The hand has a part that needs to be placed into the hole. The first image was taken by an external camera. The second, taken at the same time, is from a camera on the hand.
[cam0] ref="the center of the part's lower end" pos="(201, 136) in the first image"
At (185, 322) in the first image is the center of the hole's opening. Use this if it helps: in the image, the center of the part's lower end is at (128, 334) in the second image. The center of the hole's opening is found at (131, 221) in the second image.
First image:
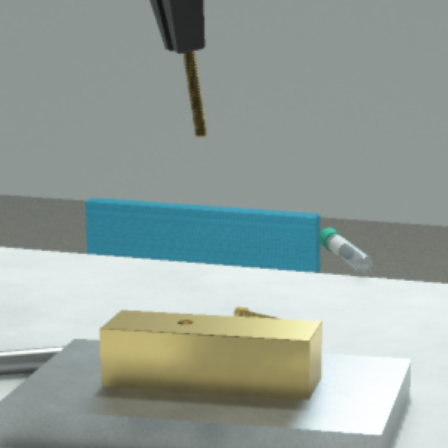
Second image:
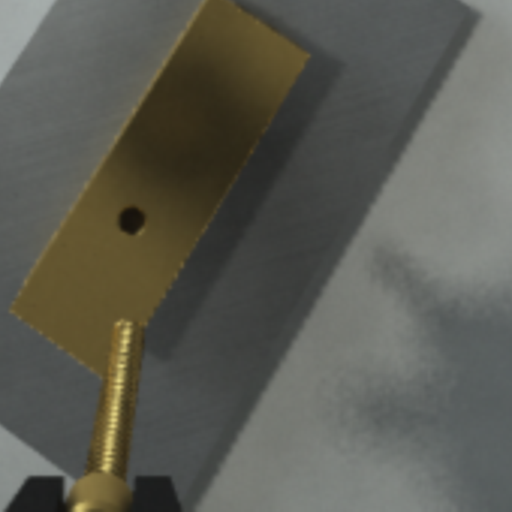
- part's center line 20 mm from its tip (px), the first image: (193, 83)
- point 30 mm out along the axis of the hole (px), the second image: (117, 269)
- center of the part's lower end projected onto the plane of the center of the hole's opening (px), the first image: (204, 324)
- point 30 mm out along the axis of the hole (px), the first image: (183, 247)
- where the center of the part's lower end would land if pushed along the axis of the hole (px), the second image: (158, 192)
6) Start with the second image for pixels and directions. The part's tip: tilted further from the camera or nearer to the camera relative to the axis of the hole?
nearer
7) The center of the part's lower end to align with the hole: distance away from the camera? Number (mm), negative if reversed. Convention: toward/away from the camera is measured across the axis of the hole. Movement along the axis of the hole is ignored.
7
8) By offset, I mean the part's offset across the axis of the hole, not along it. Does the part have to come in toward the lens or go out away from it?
out
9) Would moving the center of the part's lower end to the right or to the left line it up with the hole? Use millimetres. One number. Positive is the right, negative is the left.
-4
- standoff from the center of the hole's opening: 74 mm
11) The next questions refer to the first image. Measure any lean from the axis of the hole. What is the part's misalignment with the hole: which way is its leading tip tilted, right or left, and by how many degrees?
Right, 8 degrees
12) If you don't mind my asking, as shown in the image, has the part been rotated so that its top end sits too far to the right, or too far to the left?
Its top end sits 8° too far to the left.
